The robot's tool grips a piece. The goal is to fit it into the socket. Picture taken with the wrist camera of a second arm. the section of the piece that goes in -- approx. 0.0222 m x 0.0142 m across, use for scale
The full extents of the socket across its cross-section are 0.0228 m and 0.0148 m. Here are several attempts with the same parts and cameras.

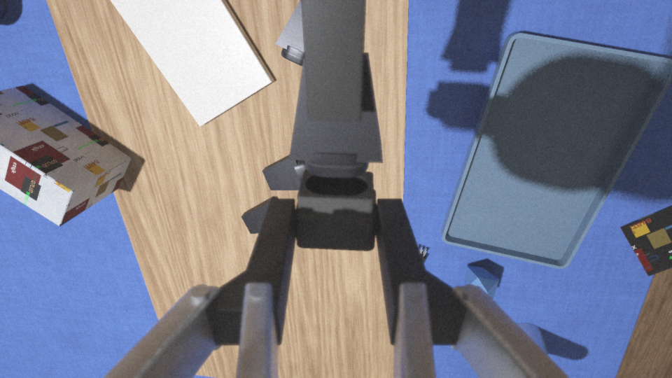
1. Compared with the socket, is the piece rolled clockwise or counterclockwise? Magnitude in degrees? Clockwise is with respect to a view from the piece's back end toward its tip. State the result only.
0°
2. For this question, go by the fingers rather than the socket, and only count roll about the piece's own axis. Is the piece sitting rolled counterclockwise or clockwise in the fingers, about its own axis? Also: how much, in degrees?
0°
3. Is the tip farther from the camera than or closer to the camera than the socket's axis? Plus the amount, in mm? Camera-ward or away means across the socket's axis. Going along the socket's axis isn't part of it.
0 mm
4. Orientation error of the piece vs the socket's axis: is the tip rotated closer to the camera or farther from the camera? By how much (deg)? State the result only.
0°
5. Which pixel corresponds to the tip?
x=336, y=167
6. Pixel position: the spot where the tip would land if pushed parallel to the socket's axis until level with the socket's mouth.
x=336, y=183

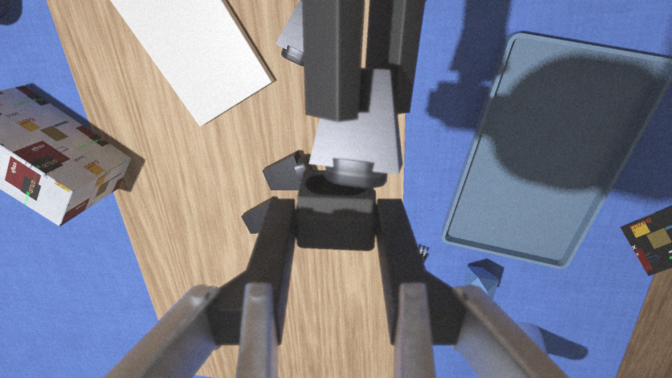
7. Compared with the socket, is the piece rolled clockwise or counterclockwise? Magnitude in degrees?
12° clockwise
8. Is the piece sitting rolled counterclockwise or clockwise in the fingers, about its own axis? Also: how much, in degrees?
31° counterclockwise
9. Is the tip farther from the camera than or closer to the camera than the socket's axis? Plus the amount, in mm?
1 mm closer
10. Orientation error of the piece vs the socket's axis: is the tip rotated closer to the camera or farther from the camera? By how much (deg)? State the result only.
15° closer
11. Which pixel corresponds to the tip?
x=355, y=180
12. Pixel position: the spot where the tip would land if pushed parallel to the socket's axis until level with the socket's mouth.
x=355, y=184

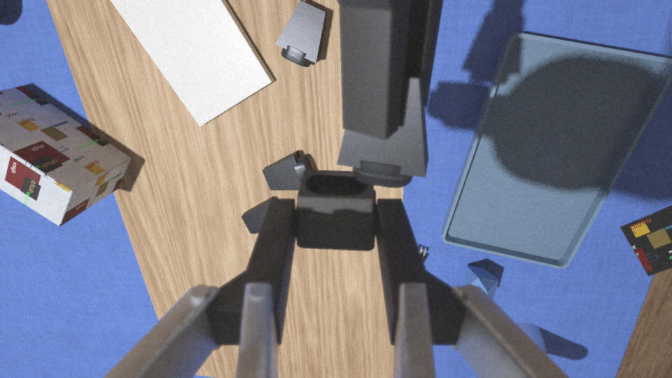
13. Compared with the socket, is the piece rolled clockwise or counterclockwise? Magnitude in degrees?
13° clockwise
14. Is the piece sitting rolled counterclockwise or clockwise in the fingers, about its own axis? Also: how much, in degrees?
17° counterclockwise
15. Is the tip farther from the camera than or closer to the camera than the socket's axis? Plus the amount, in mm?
5 mm farther
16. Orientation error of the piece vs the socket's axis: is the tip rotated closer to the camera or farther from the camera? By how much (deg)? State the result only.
0°
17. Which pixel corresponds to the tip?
x=382, y=176
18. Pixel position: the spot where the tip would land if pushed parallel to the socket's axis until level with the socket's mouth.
x=381, y=178

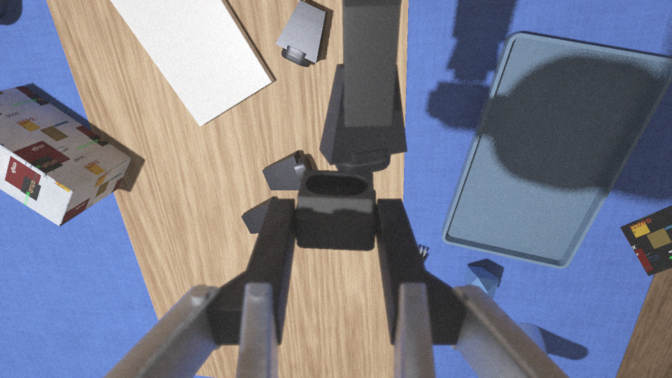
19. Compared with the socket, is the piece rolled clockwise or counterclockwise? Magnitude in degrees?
24° counterclockwise
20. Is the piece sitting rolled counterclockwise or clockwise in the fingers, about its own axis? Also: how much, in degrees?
20° counterclockwise
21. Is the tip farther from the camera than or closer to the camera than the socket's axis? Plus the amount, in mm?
13 mm farther
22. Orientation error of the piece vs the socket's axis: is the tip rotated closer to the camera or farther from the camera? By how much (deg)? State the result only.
1° closer
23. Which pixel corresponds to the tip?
x=362, y=164
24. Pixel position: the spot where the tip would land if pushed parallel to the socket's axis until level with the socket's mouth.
x=362, y=165

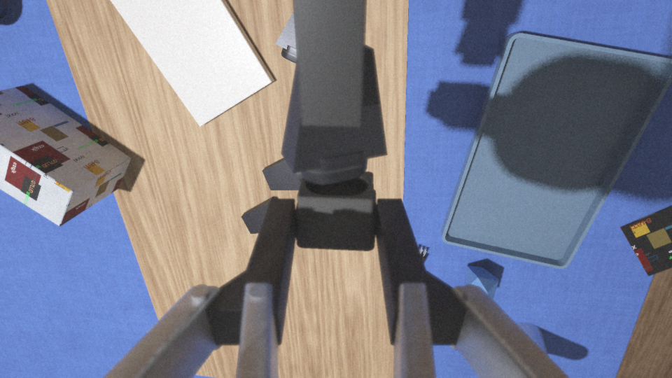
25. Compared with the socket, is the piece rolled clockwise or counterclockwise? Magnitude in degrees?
27° counterclockwise
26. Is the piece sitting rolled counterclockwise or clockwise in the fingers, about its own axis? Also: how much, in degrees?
27° counterclockwise
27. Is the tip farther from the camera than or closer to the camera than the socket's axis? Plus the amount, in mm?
10 mm closer
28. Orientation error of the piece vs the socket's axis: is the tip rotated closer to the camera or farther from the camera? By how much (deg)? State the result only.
1° closer
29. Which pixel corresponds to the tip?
x=333, y=170
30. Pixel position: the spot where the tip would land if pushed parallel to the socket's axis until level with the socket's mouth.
x=334, y=199
